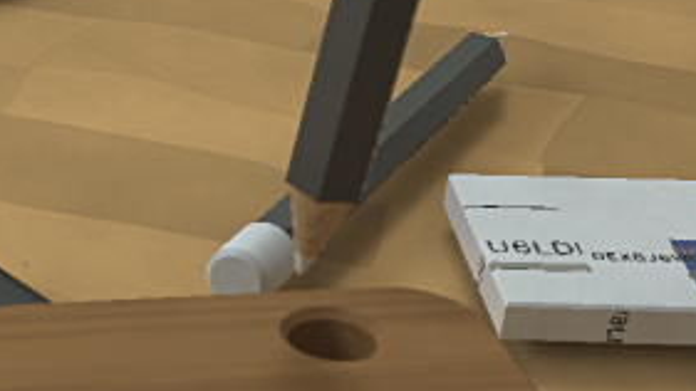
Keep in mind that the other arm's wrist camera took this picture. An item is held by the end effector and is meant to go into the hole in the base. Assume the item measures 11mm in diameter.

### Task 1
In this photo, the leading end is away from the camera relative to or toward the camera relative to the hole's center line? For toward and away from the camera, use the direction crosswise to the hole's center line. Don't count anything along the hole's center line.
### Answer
Away
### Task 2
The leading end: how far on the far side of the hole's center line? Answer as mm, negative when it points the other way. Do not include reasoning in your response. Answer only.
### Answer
7
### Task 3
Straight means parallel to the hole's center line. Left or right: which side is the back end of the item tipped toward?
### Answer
Right
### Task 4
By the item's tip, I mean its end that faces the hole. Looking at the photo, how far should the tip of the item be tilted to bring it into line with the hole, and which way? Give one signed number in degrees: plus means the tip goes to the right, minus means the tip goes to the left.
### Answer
6°
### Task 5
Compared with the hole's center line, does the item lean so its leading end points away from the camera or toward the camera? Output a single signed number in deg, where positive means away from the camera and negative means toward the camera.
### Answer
7
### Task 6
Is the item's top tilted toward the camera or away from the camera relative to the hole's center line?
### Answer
Toward
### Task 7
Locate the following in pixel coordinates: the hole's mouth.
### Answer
(333, 333)
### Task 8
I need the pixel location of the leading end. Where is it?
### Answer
(300, 271)
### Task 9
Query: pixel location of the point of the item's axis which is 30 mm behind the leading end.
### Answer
(354, 77)
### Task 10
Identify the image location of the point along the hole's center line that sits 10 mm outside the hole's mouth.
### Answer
(343, 266)
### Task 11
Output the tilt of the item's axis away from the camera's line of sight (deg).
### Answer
55°
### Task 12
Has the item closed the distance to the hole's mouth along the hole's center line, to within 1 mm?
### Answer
No
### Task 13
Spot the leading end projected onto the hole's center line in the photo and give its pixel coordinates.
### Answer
(338, 301)
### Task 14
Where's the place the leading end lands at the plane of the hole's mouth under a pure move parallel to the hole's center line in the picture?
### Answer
(296, 303)
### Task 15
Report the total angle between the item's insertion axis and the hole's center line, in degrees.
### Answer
10°
